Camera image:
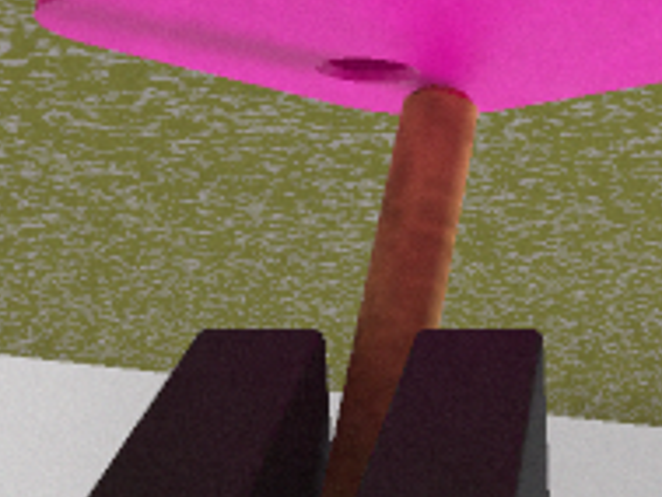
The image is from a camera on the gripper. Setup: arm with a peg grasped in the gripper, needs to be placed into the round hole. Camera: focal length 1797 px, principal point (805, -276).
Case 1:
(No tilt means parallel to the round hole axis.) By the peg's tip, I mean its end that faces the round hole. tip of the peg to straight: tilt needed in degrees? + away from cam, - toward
-8°
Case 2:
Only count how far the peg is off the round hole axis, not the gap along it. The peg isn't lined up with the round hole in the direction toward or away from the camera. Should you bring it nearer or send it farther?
Nearer
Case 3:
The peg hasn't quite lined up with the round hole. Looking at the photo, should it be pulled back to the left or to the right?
It should be pulled back to the left.
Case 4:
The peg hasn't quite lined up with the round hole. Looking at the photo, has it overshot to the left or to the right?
It has overshot to the right.
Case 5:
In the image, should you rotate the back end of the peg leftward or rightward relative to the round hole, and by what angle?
Rightward, 6°
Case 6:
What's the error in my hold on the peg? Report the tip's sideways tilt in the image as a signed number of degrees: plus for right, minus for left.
6°
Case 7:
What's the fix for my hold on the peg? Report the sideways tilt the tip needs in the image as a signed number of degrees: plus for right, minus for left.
-6°
